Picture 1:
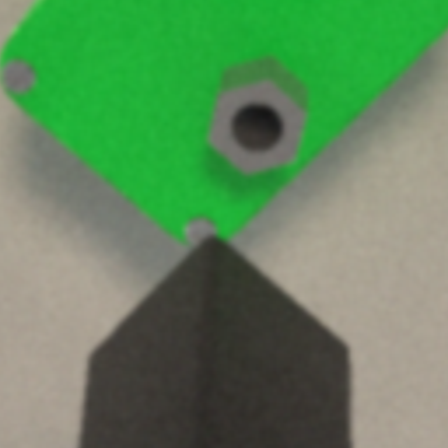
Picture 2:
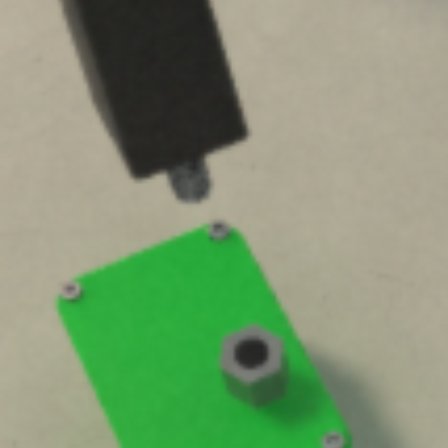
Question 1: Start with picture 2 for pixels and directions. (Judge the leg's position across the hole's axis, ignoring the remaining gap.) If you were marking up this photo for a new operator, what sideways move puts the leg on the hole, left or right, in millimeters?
Right, 2.0 mm
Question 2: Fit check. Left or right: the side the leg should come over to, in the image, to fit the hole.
Right
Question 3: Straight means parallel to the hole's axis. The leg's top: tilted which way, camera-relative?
Away from the camera.
